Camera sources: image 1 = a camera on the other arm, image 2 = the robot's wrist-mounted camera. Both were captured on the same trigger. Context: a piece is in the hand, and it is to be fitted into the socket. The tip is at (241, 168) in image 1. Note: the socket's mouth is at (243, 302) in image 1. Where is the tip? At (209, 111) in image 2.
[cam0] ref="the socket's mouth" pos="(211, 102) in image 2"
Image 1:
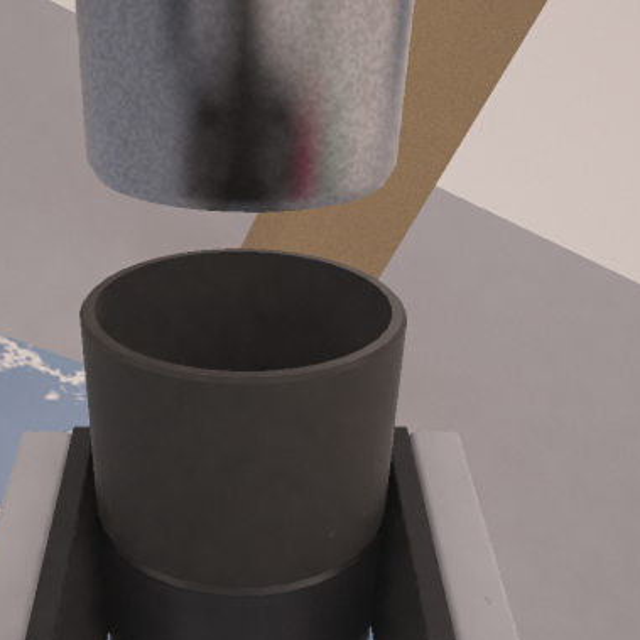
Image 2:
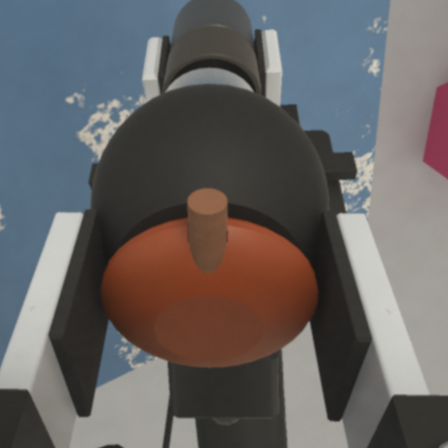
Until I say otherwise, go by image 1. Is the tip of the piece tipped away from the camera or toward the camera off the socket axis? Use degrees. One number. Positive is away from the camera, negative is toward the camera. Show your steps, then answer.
If it were straight, the piece would be seen about 75° from end-on
It's seen about 75° from end-on
Its rear end leans 75 - 75 = 0°
Answer: 0
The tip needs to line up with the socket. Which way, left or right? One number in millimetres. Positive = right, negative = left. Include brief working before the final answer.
Tip at (241, 168), socket at (243, 302)
Gap along the axis ≈ 11.4 mm
Pushed straight in, it lands at (240, 288)
Its miss has a component of 3.4 px left
Scale that way ≈ 10.71 px/mm
Offset = 3.4 / 10.71 = 0.3 mm
Answer: +0.3
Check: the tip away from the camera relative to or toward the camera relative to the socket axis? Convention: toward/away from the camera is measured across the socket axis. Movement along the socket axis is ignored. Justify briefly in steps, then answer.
Image 1: tip at (241, 168), socket at (243, 302)
Image 2: tip at (209, 111), socket at (211, 102)
Let g be the gap along the axis, d the offset away from image 1's camera, and s the offset to the right in image 1
s ≈ -0.3 mm
In image 1 it looks 11.8 mm out along the axis: 0.92 g + 0.39 d = 11.8
In image 2 it looks 2.6 mm out along the axis: 0.48 g - 0.88 d - 0.06 s = 2.6
Solving: g = 11.4 mm, d = 3.3 mm
Answer: Away
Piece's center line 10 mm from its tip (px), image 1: (243, 45)
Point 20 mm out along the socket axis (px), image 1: (246, 70)
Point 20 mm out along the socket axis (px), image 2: (210, 139)
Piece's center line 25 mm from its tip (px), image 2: (209, 165)
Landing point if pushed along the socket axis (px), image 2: (209, 92)
